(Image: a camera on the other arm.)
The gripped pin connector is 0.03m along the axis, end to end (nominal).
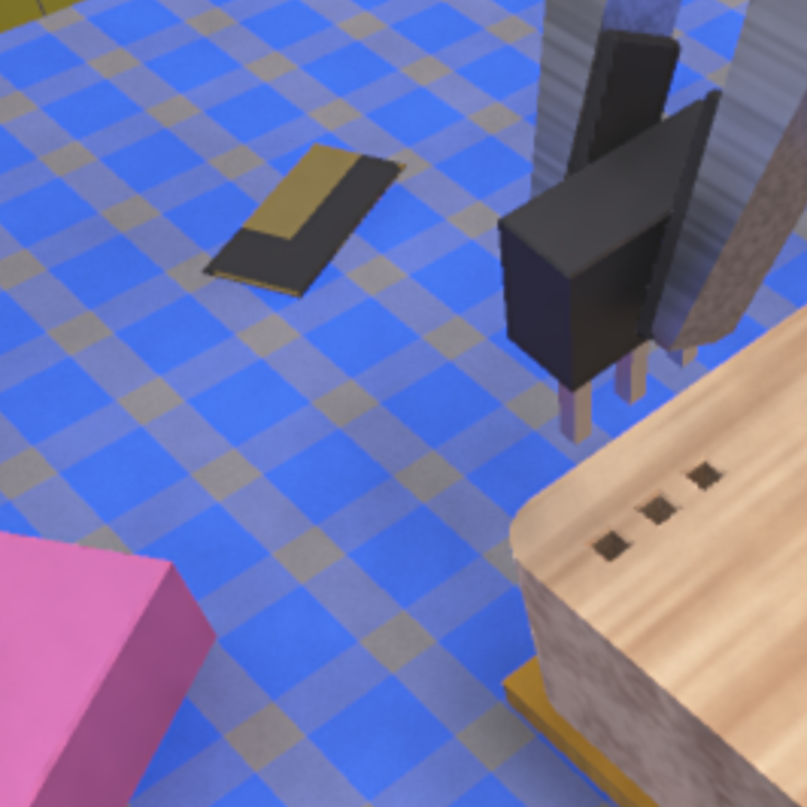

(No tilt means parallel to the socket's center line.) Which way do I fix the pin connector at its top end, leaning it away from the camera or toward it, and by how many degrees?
Away from the camera, 6°
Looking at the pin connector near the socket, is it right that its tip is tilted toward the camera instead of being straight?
No
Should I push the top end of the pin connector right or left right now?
Left
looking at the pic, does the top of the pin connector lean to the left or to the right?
right
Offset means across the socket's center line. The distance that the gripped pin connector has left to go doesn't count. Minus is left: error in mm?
-2 mm
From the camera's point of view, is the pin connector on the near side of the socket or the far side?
The near side.
